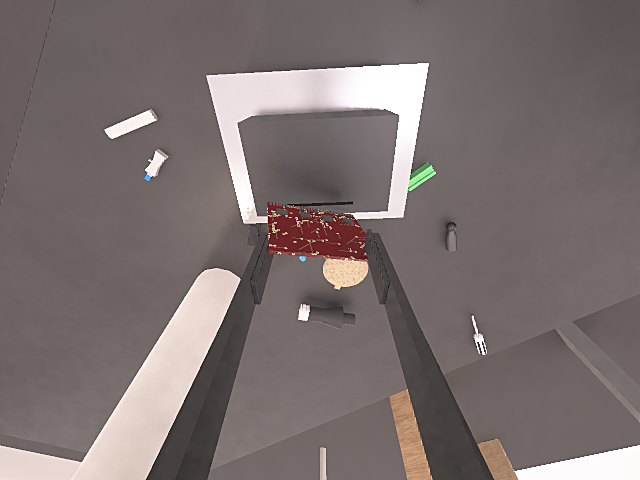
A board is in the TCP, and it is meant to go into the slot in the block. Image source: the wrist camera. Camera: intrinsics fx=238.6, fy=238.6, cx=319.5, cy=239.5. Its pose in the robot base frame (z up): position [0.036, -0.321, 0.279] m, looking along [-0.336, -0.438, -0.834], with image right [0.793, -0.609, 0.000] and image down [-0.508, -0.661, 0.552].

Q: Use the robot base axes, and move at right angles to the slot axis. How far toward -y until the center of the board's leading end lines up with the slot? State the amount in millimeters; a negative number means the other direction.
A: +2
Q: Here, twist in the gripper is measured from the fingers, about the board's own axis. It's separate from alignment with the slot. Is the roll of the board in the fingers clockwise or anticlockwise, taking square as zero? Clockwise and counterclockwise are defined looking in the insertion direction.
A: Clockwise
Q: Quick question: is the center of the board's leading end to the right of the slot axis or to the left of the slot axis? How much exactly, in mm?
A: 0 mm
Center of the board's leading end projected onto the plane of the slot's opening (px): (312, 200)
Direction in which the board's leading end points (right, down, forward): [-0.20, -0.53, 0.82]
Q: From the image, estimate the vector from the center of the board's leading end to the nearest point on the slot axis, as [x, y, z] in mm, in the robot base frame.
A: [-2.2, -1.9, 0.0]
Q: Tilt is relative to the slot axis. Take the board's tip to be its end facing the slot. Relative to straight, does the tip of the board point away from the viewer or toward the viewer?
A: away
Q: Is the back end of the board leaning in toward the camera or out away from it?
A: toward
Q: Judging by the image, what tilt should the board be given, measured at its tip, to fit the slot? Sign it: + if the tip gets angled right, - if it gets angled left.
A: 11°
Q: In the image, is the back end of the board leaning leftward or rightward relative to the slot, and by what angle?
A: Rightward, 11°
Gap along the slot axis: 13 mm
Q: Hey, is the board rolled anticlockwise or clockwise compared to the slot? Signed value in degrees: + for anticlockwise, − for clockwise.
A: -17
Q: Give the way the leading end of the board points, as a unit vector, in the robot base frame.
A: [-0.16, 0.11, -0.98]
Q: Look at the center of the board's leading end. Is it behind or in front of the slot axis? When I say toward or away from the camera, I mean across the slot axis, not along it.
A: In front
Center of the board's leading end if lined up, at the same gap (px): (311, 213)
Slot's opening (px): (311, 204)
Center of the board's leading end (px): (311, 209)
